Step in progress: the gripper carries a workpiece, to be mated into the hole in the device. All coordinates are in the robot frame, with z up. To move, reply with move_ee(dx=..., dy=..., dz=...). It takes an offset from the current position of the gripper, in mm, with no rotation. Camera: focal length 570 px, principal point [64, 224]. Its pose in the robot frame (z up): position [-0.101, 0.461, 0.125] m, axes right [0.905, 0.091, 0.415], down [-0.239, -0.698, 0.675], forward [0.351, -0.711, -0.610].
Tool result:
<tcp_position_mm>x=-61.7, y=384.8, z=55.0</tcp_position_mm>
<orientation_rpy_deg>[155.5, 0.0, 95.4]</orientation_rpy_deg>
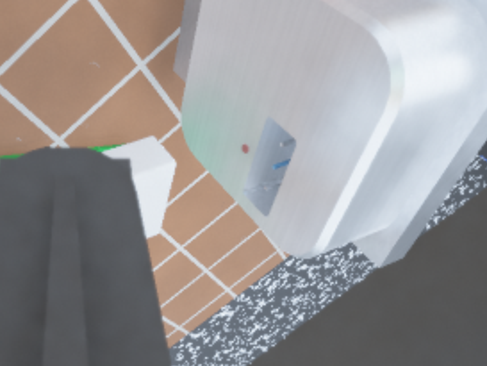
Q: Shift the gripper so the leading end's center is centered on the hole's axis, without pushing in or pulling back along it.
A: move_ee(dx=0.0, dy=0.4, dz=5.2)

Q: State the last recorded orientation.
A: [155.5, 0.0, 95.4]
